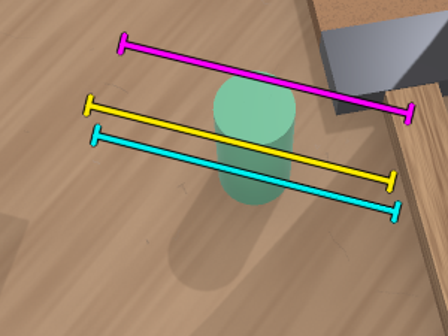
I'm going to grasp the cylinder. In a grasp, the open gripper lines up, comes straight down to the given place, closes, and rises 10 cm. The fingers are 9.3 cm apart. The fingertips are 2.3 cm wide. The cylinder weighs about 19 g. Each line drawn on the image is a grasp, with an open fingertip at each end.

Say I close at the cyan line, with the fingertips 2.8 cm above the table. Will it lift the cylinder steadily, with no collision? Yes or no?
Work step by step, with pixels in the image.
Open fingertips: [95, 135] and [396, 211]
Way in: clear.
The fingers overlap it by 2.0 cm from their tips.
Width at the pads: 2.3 cm
Once gripped, the pads press on it about 5° from head-on.
Weight: about 19 g
Center of mass: [254, 141], 0.7 cm horizontally from the middle of where it's gripped
The pads can hold that.
Answer: Yes
